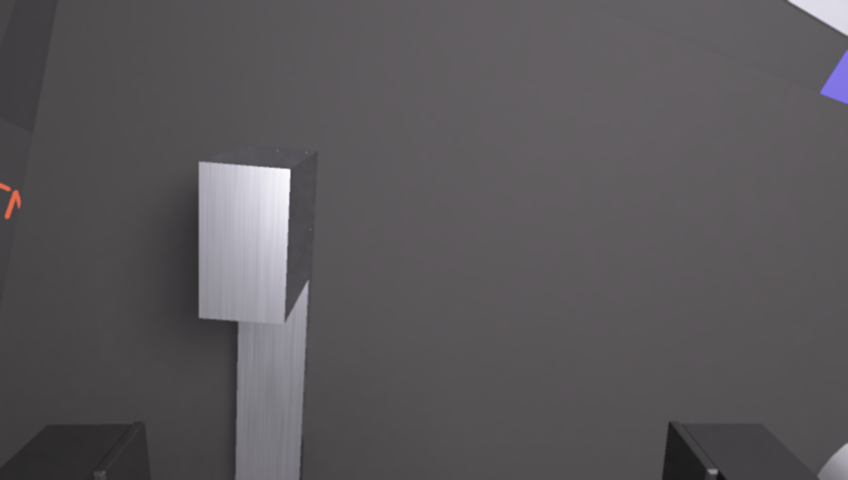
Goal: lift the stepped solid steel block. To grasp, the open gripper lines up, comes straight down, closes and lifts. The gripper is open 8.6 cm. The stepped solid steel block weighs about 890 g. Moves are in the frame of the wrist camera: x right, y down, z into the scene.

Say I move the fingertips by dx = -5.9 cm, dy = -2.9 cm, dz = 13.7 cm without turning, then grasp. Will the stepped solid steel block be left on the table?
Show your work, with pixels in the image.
Open fingertips: [158, 267] and [377, 268]
Their height above the table: 1.9 cm
Way in: clear.
The fingers overlap it by 4.0 cm from their tips.
Width at the pads: 2.9 cm
Once gripped, the pads press on it head-on.
Weight: about 890 g
Center of mass: [266, 269], 0.2 cm horizontally from the middle of where it's gripped
The pads can hold that.
Answer: No

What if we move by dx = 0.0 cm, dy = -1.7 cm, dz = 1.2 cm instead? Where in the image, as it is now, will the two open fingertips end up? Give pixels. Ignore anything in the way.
[180, 362] and [636, 363]
